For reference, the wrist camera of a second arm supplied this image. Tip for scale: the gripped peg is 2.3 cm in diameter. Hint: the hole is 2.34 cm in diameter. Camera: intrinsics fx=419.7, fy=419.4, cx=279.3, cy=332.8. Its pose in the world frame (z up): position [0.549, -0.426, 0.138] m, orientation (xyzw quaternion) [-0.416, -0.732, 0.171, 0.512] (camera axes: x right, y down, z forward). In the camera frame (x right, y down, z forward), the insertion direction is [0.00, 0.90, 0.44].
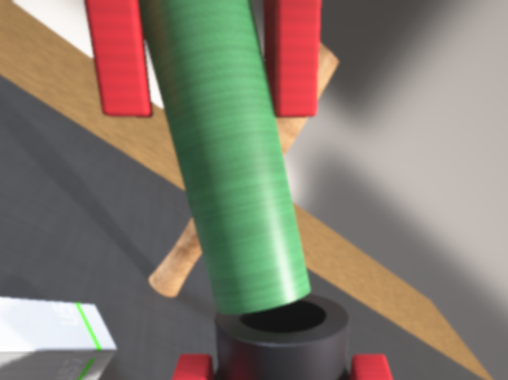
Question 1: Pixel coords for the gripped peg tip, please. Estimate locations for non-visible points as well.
(263, 299)
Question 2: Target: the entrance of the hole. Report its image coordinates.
(282, 313)
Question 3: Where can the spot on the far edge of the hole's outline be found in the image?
(281, 297)
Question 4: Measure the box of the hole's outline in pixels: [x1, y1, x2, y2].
[237, 298, 326, 333]
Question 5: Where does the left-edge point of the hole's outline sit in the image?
(237, 314)
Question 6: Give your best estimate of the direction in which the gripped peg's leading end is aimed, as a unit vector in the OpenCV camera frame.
[0.21, 0.94, 0.27]
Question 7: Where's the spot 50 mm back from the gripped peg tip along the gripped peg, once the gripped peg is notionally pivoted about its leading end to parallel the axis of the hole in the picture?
(258, 54)
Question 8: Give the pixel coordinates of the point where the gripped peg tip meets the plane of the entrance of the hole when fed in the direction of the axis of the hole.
(264, 323)
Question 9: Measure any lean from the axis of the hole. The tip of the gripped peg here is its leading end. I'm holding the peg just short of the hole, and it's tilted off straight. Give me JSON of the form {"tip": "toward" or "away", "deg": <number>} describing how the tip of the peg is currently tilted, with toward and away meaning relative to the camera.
{"tip": "toward", "deg": 10}
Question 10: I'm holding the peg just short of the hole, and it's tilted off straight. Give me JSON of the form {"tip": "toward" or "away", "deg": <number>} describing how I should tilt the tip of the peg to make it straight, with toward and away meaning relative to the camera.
{"tip": "away", "deg": 10}
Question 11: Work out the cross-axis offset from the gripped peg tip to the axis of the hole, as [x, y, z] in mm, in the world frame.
[-6.7, 2.9, 2.3]
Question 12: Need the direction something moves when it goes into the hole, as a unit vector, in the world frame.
[0.00, 0.61, -0.79]
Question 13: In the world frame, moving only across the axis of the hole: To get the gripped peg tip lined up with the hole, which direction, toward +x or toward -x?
-x
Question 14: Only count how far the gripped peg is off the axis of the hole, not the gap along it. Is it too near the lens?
Yes
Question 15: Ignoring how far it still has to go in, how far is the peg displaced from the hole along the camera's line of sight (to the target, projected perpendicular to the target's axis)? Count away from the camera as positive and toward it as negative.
-6 mm
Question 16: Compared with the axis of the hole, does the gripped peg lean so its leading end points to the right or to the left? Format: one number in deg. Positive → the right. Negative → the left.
12
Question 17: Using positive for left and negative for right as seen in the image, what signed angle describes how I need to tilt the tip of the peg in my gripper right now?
12°
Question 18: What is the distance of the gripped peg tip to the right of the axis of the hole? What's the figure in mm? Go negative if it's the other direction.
-5
